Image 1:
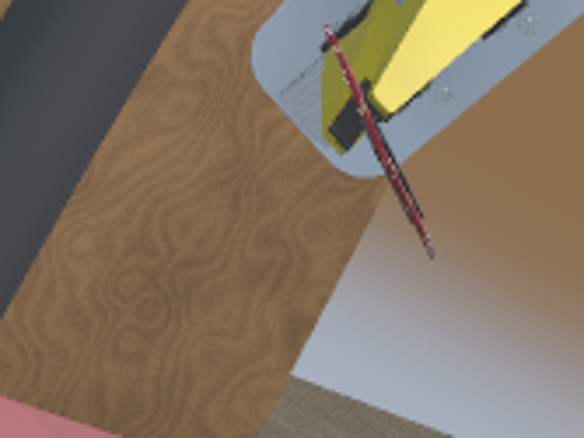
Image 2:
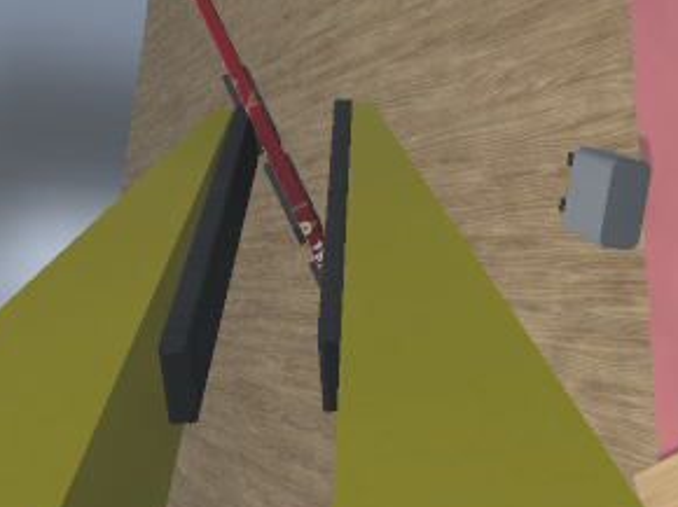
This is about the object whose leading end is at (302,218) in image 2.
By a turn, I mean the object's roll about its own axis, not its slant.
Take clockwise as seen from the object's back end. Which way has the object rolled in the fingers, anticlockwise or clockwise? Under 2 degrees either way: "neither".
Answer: Anticlockwise

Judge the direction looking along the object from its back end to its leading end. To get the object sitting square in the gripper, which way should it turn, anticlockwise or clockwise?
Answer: Clockwise

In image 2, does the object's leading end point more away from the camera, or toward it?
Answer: Away

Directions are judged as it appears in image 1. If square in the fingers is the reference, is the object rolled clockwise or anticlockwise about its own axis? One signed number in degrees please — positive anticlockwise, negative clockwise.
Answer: -24.6
